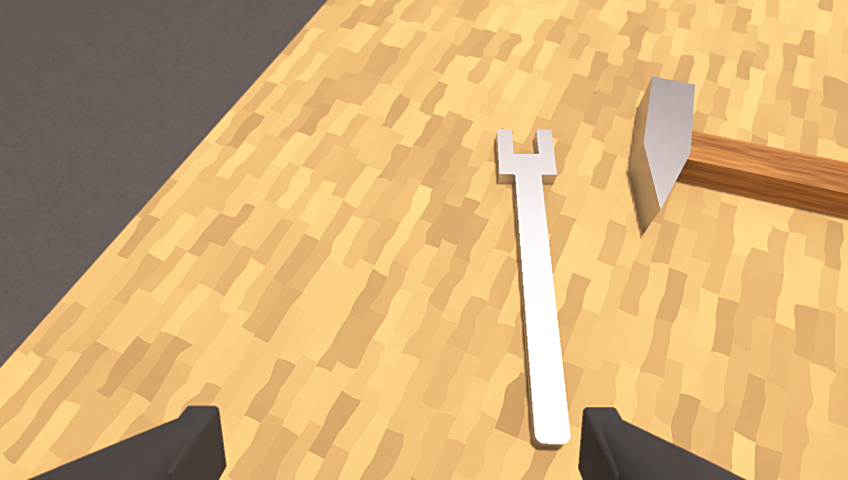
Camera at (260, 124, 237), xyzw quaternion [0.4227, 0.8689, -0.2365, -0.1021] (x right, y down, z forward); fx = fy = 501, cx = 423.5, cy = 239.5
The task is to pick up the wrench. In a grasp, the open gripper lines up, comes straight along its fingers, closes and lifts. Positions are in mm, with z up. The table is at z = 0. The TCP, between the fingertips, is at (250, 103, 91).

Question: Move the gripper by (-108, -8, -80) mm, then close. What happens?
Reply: It's held firmly, and lifts cleanly.

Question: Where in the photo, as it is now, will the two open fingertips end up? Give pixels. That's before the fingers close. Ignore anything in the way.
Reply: (438, 272) and (634, 271)

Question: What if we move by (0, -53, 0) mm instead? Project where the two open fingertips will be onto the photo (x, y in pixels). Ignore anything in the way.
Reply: (111, 324) and (425, 324)

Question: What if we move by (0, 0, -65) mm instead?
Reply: (285, 462) and (538, 464)

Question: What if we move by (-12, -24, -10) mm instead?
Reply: (214, 362) and (522, 362)
